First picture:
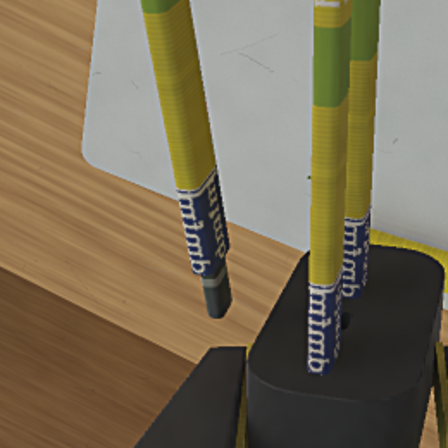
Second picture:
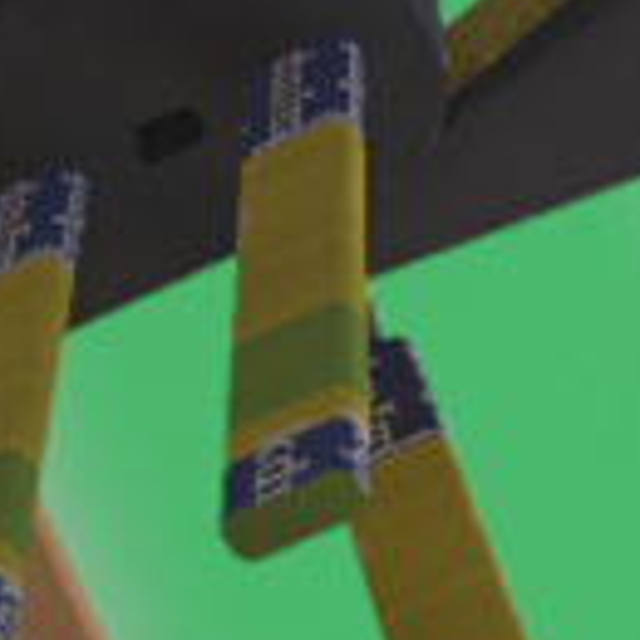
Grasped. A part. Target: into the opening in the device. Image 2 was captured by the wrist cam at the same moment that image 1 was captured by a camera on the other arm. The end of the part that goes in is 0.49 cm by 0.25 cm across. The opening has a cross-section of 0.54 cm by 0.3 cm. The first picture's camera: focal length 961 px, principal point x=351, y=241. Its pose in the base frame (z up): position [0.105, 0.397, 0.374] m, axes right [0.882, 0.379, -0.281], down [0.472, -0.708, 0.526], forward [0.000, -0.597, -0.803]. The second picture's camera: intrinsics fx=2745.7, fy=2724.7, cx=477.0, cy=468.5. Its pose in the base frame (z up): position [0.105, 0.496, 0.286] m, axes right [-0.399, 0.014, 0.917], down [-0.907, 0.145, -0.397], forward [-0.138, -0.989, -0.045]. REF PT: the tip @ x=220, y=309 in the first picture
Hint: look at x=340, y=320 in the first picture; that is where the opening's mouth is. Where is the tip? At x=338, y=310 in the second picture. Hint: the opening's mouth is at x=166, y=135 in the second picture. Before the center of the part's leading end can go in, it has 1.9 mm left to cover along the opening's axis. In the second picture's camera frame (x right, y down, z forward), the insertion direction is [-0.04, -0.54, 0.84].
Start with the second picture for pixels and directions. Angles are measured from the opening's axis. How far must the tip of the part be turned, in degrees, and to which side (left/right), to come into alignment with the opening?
9.6 degrees, right
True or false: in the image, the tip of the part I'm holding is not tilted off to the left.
False
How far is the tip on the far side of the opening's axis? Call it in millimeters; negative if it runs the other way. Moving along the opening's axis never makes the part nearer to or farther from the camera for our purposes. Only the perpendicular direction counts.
12.1
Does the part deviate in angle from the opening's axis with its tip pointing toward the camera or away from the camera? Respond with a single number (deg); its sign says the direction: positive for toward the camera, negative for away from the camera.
-0.9
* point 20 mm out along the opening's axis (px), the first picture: x=344, y=195
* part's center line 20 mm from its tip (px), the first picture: x=199, y=191
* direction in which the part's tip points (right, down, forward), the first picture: [0.07, 0.83, 0.55]
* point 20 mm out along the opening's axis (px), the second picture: x=150, y=274
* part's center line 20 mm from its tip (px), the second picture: x=389, y=456
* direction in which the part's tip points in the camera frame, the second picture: [-0.21, -0.53, 0.82]
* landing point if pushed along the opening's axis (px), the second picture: x=338, y=297
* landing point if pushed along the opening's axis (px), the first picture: x=221, y=320
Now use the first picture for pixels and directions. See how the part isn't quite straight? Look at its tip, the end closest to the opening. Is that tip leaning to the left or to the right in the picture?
Right
